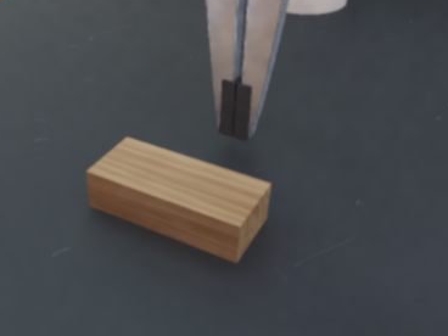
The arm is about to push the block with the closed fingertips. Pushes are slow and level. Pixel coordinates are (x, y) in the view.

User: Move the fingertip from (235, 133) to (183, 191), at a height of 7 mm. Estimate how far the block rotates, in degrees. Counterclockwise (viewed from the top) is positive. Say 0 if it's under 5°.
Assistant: 0
